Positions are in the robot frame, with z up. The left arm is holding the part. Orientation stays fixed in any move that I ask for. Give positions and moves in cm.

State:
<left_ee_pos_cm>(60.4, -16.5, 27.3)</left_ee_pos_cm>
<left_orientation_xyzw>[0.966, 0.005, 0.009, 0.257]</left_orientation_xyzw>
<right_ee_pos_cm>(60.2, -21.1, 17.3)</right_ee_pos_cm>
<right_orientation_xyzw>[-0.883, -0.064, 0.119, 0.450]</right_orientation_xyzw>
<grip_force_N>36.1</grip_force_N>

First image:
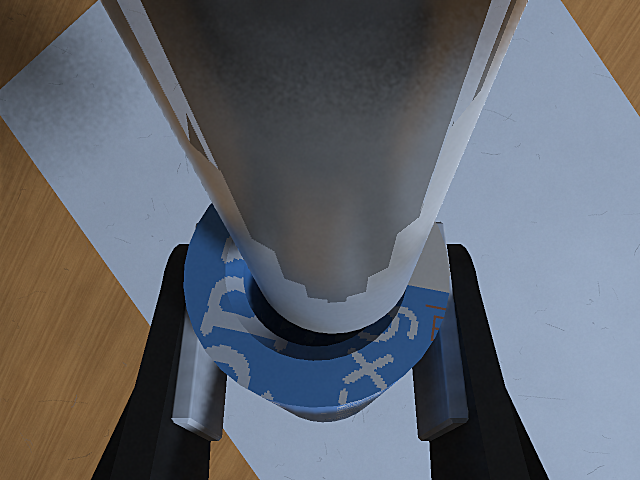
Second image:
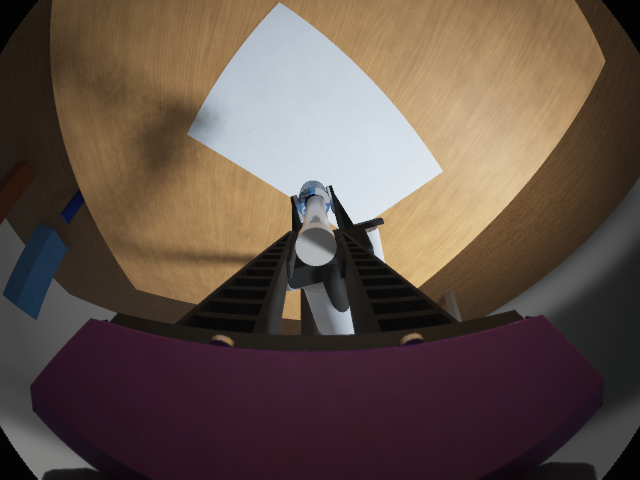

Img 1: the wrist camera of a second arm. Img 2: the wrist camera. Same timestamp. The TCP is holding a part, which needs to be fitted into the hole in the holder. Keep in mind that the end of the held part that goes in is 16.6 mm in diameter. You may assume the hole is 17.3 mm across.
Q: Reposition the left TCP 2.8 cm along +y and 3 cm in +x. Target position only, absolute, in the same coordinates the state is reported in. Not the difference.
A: (63.4, -13.7, 27.3)
